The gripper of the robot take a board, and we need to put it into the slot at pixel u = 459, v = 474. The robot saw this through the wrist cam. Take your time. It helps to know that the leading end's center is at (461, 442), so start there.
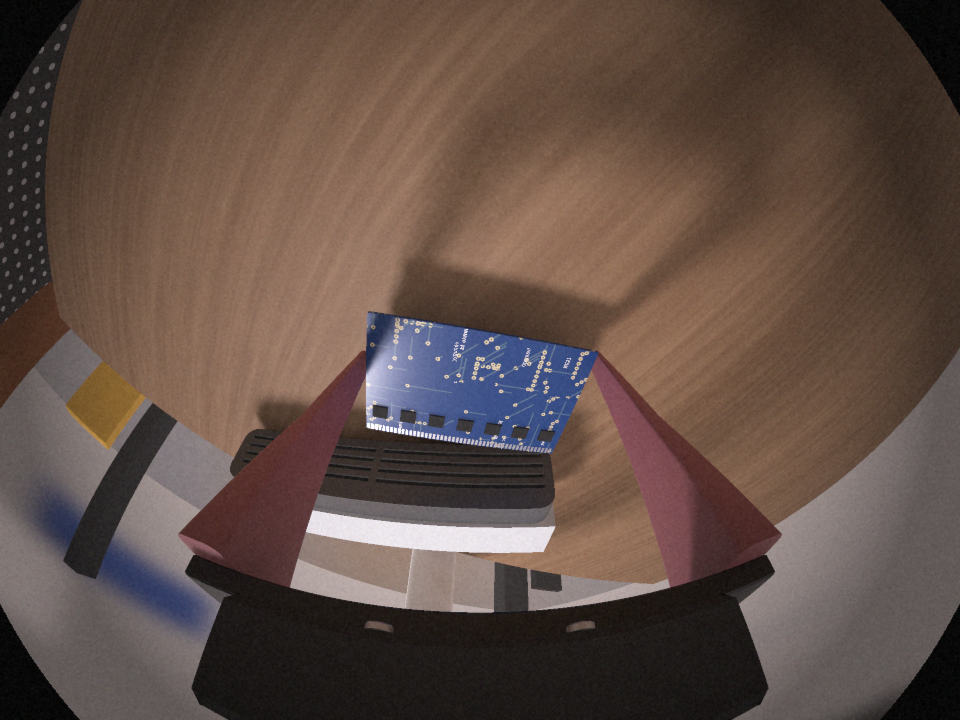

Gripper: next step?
Tilt the board's rear end 12° left and 5° to the near side, pivoting on its leading end. Shift the board 2.7 mm left. Then slide it straight in.

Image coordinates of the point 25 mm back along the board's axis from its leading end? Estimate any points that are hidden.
(469, 406)

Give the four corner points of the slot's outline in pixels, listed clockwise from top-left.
(381, 468), (539, 473), (540, 476), (381, 471)

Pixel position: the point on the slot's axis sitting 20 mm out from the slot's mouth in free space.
(457, 455)

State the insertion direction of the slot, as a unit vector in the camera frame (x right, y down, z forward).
[0.00, 0.78, 0.62]

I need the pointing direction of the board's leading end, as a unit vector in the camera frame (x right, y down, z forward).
[-0.20, 0.83, 0.53]

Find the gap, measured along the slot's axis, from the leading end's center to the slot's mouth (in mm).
31.8

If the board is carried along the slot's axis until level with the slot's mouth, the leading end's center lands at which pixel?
(463, 474)
